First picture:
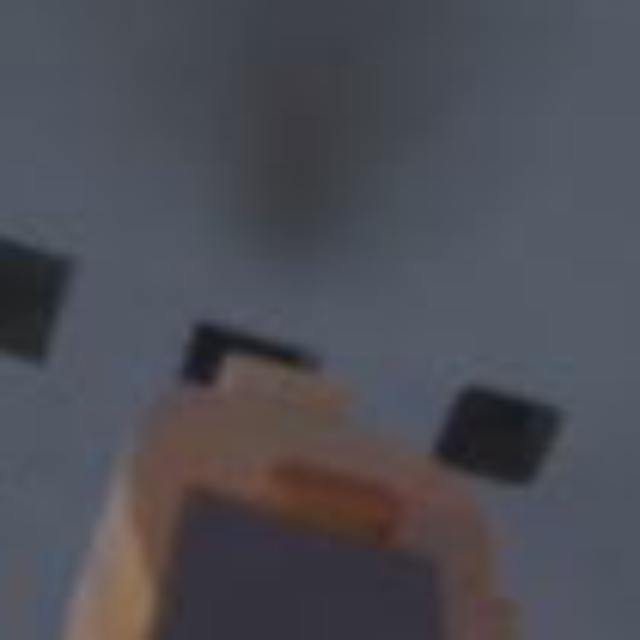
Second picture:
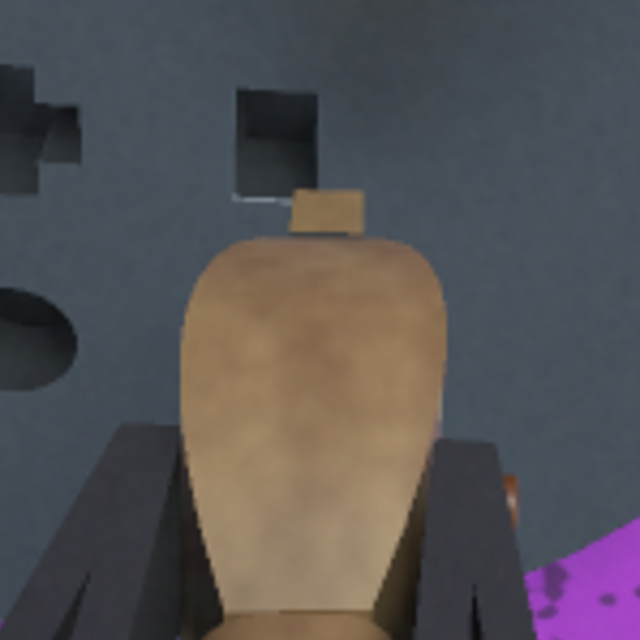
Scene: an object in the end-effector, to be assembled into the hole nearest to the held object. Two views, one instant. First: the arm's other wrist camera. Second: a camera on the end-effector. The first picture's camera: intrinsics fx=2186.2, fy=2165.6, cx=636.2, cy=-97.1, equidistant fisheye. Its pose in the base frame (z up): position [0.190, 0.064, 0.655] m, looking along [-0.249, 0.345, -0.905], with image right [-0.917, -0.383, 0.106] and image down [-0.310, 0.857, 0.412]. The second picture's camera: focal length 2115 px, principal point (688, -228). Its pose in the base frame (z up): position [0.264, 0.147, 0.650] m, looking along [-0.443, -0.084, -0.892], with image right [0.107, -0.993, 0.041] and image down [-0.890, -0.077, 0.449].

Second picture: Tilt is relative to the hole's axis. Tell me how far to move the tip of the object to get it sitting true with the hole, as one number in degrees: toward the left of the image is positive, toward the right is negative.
-3.7°
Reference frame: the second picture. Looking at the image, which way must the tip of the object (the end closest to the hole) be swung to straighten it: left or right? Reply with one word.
right
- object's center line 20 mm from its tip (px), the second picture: (312, 441)
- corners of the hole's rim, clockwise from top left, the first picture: (199, 321), (323, 356), (299, 415), (176, 381)
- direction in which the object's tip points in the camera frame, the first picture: [-0.13, -0.36, 0.92]
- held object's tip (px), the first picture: (277, 393)
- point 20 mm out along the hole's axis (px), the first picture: (238, 539)
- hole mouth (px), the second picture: (274, 147)
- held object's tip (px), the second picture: (327, 236)
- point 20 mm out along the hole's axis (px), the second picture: (234, 329)
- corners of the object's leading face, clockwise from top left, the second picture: (295, 189), (362, 191), (358, 281), (293, 281)
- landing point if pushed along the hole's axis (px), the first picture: (281, 323)
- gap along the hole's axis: 9 mm
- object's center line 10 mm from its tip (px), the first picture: (276, 473)
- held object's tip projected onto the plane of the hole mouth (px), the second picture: (340, 161)
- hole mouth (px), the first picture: (249, 369)
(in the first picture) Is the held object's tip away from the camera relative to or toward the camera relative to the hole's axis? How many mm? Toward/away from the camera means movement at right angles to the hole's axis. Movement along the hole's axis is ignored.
5 mm toward
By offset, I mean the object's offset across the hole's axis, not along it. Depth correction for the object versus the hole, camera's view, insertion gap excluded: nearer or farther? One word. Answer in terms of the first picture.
farther
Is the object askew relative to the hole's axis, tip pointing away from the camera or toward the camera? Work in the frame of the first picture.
away
